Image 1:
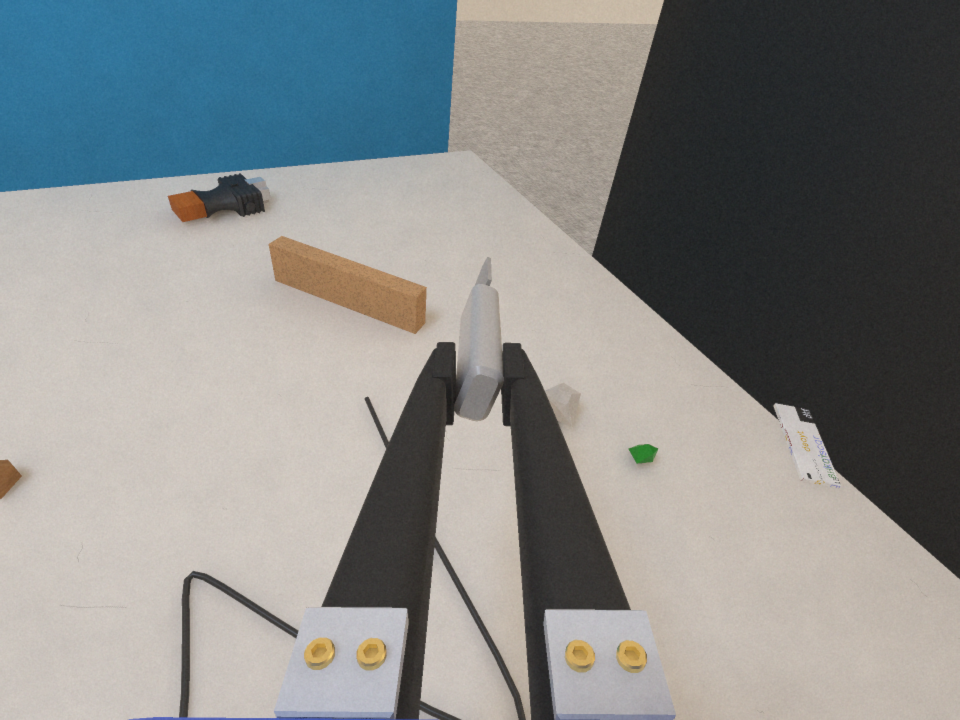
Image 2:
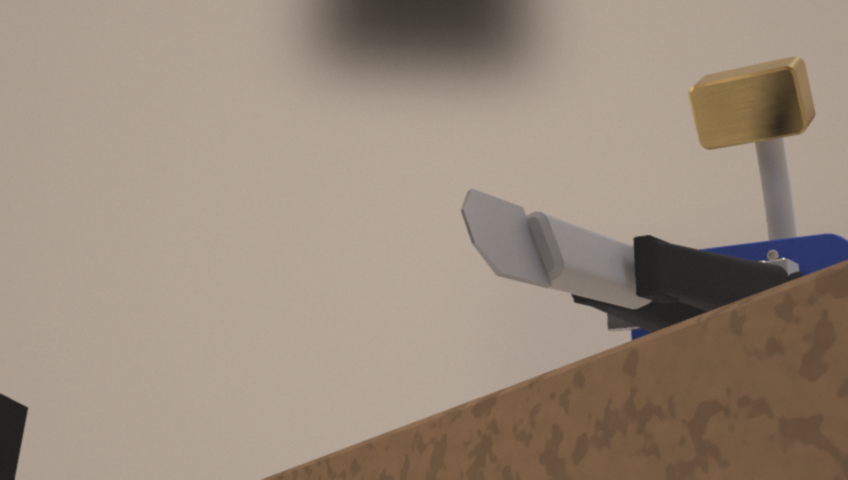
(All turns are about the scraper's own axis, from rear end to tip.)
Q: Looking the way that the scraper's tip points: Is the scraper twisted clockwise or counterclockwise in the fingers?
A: clockwise

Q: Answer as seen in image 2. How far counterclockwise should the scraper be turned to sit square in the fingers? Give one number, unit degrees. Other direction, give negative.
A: -20

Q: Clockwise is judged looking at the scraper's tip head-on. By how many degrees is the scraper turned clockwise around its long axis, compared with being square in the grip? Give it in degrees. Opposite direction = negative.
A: -20

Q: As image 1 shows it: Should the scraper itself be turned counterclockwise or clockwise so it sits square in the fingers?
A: counterclockwise
